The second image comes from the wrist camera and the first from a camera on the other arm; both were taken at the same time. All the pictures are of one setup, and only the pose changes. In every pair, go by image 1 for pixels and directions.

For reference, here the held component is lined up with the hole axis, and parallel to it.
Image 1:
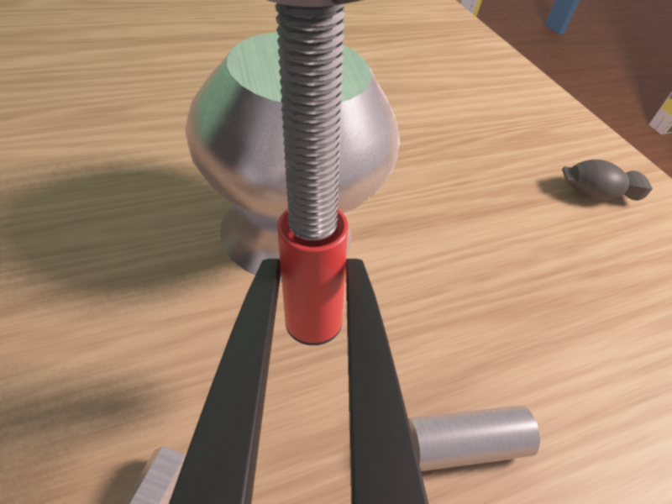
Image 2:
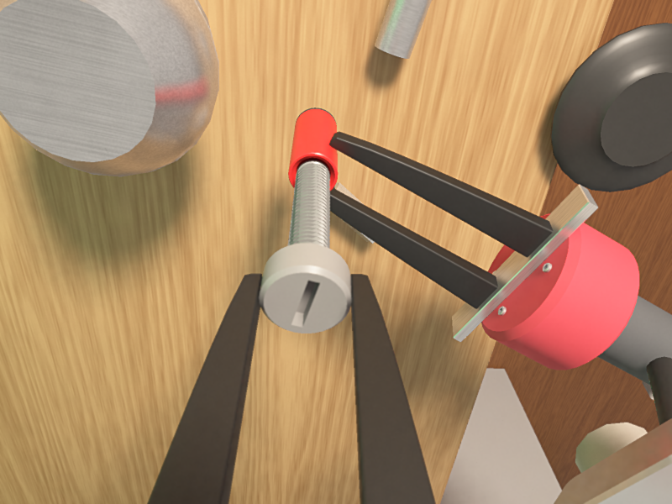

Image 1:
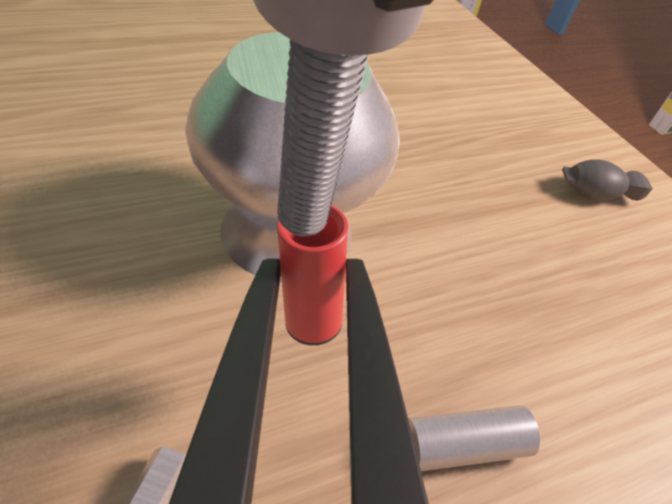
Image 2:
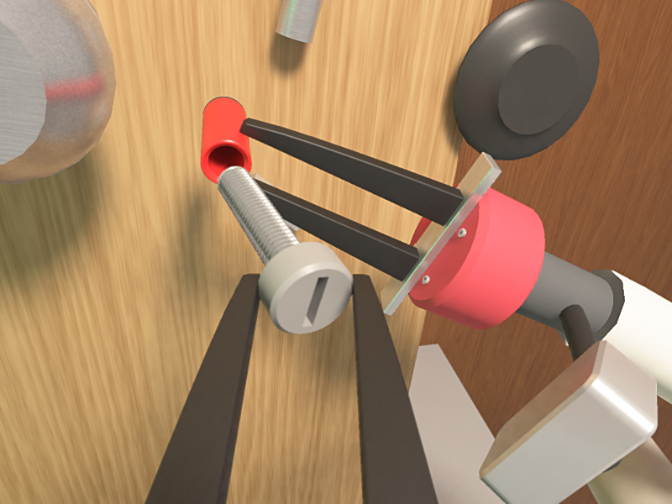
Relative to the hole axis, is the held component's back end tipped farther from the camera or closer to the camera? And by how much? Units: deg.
closer, 15°
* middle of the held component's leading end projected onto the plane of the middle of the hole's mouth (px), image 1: x=303, y=234
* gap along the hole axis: 8.5 mm

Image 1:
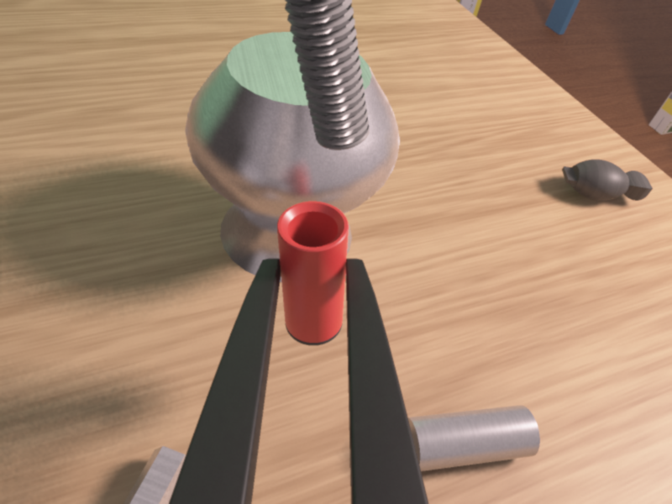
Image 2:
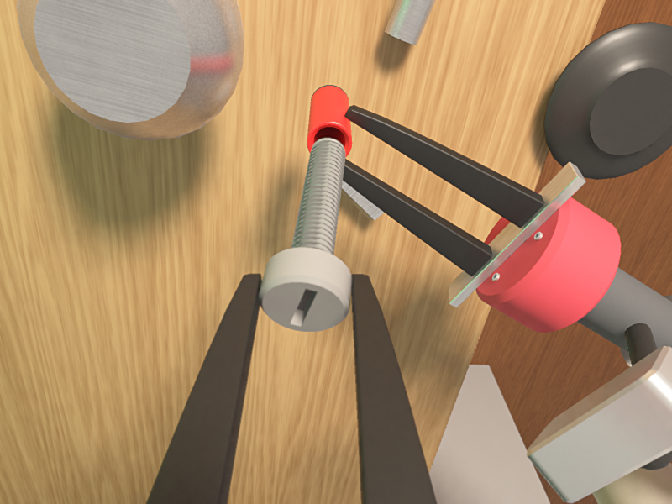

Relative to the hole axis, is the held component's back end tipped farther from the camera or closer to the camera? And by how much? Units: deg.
0°
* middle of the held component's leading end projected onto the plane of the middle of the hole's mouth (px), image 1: x=339, y=213
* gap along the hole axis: 30.9 mm

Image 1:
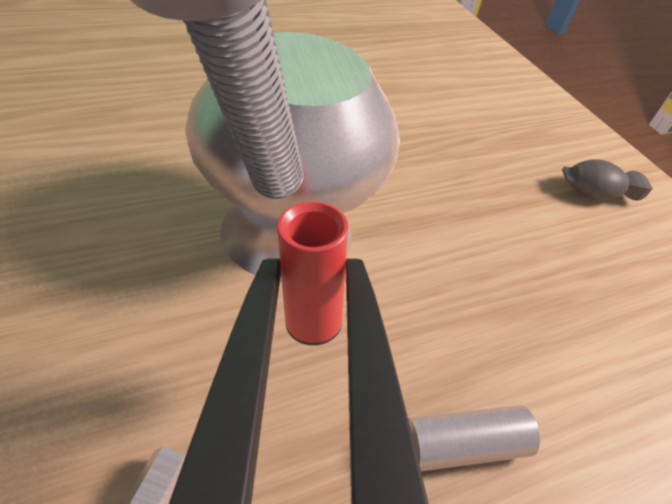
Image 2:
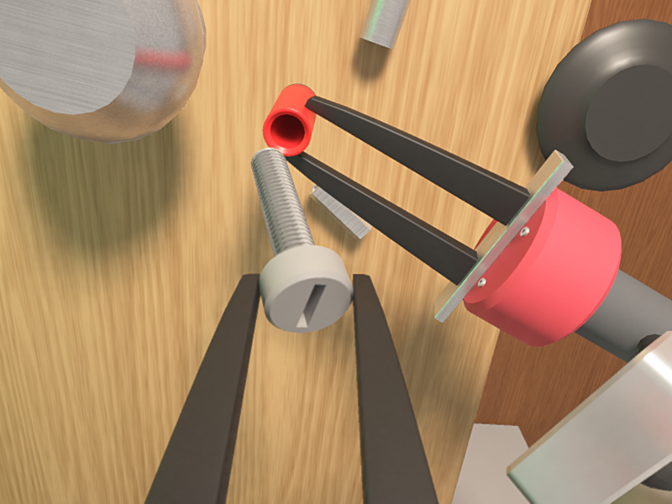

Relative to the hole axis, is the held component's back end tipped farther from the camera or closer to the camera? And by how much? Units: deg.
closer, 21°
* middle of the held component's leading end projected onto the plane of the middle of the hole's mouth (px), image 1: x=281, y=218
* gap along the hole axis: 17.4 mm
